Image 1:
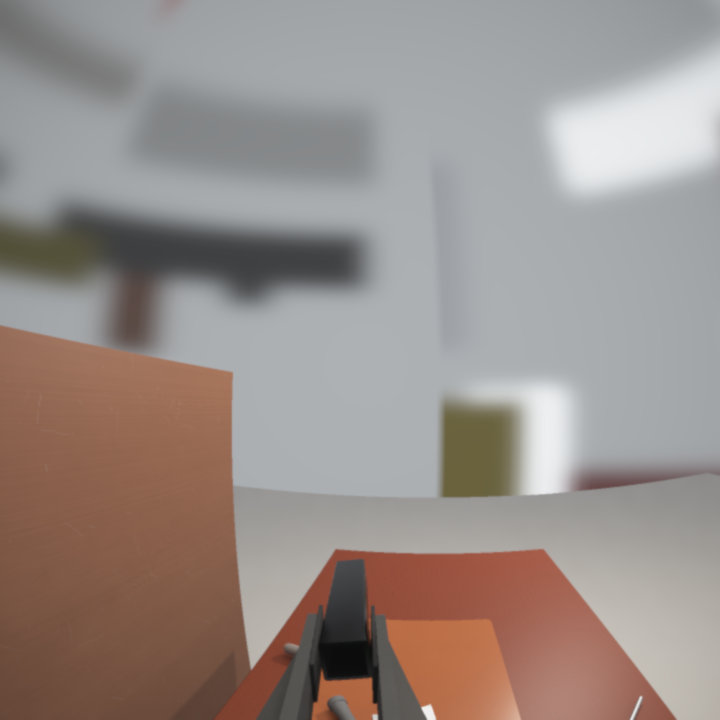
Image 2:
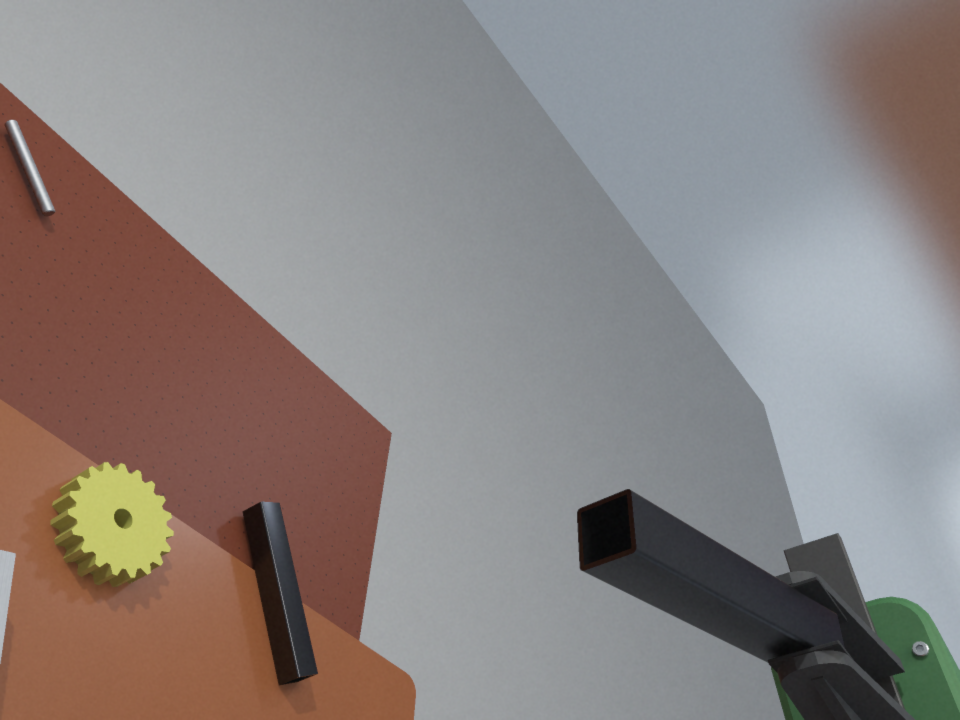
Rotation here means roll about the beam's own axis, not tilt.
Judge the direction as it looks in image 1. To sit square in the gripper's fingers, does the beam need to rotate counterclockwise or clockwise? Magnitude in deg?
6.5° clockwise
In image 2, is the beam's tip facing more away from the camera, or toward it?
Toward
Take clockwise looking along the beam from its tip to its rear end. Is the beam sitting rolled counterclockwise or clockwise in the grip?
Clockwise
